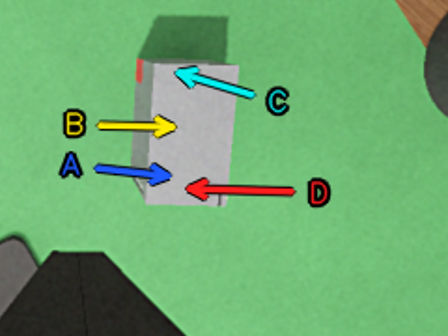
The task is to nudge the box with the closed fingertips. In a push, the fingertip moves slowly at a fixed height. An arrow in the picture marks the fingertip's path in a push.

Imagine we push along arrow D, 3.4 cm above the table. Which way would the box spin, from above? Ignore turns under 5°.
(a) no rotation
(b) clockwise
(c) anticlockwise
b
